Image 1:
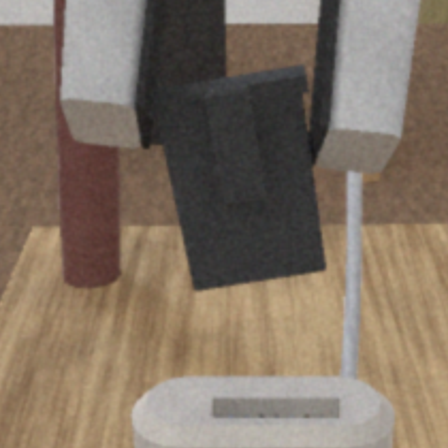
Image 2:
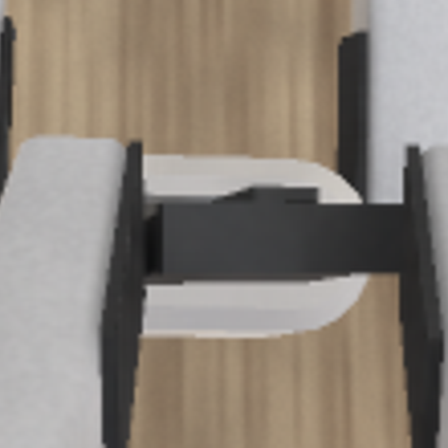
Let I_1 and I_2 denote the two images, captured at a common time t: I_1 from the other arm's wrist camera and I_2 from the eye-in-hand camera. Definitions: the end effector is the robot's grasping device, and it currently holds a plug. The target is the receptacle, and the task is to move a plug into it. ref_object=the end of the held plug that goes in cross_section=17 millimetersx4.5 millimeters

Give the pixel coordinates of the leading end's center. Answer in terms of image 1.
[259, 274]

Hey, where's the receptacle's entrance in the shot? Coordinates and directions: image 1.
[276, 407]

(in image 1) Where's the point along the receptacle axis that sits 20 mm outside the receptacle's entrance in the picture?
[277, 271]

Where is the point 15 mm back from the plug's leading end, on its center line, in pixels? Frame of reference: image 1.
[240, 163]

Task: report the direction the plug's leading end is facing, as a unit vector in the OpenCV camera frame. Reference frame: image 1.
[0.16, 0.86, 0.49]

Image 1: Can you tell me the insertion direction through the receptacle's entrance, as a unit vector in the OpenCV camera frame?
[0.00, 0.87, 0.49]

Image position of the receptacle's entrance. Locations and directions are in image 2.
[170, 220]

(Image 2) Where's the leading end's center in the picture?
[207, 256]

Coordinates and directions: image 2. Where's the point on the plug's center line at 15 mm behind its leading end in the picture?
[253, 246]

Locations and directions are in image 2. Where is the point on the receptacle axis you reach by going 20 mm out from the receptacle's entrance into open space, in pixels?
[185, 202]

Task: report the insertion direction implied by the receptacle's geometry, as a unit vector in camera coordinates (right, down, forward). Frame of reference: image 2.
[-0.08, 0.26, 0.96]

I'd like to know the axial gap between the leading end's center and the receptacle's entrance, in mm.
17.4 mm

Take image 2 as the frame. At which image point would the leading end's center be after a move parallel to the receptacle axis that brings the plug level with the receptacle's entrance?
[192, 267]

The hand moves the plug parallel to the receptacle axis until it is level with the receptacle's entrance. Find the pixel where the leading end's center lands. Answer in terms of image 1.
[259, 390]

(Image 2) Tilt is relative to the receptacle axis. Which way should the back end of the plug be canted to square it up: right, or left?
It should be canted left.

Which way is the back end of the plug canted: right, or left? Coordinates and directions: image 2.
It's canted right.

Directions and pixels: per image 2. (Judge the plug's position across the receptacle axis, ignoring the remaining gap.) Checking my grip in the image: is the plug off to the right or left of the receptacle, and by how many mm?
Right, 2.1 mm

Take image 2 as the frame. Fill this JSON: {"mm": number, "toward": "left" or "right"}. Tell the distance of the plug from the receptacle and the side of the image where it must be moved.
{"mm": 2.1, "toward": "left"}

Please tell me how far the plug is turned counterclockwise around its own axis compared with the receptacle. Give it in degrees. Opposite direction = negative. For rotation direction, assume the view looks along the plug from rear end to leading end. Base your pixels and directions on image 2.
2

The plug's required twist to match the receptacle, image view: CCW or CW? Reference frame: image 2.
CW

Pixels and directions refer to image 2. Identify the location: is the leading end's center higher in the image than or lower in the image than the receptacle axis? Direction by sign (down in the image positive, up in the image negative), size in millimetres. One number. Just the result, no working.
4.3

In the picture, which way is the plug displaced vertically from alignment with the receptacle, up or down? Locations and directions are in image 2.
Down

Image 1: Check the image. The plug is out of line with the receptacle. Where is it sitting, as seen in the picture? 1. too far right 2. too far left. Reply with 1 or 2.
2
